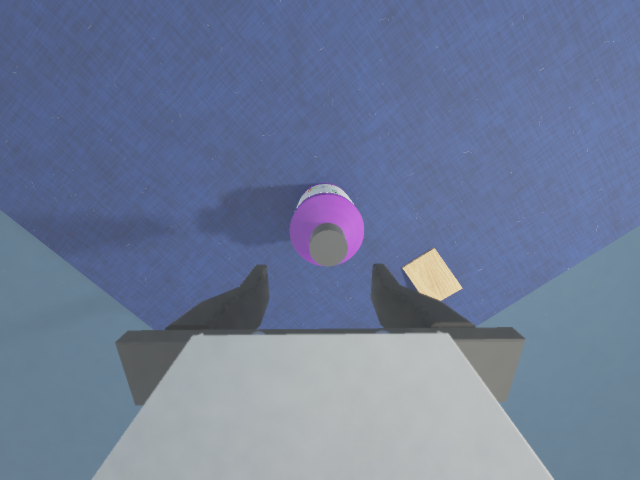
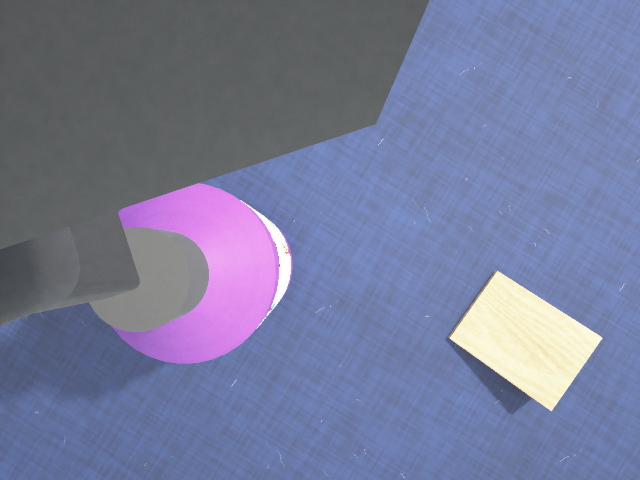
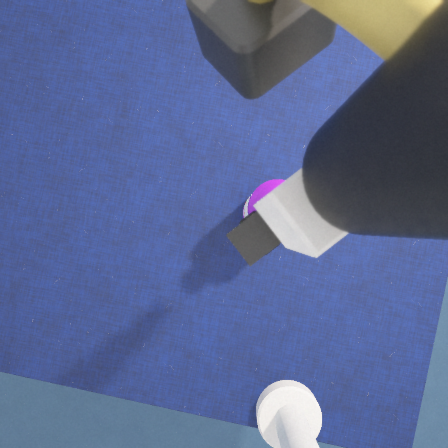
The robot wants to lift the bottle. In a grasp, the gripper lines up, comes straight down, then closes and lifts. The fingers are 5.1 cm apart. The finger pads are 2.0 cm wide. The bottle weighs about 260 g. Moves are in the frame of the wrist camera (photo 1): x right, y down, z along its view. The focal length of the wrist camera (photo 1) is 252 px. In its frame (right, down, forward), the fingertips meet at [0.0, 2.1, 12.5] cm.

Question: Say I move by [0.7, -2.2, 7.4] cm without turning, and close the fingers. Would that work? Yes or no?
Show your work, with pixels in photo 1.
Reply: Open fingertips: [296, 239] and [361, 239]
Their height above the table: 12.1 cm
Way in: clear.
The fingers overlap it by 1.8 cm from their tips.
Width at the pads: 2.7 cm
Once gripped, the pads press on it head-on.
Weight: about 260 g
Center of mass: [325, 220], 0.2 cm horizontally from the middle of where it's gripped
The pads can hold that.
Answer: Yes

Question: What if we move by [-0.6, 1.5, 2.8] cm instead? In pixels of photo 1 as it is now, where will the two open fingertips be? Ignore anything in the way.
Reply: [268, 300] and [352, 299]

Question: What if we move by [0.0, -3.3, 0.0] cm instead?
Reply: [268, 216] and [371, 215]

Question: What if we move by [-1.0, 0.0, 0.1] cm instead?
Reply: [249, 282] and [351, 281]

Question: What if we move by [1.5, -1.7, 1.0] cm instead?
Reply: [300, 248] and [396, 247]

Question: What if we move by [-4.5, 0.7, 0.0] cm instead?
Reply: [178, 296] and [281, 295]

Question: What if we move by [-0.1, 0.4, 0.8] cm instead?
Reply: [269, 288] and [366, 287]

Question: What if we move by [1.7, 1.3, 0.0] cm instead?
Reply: [302, 308] and [405, 307]
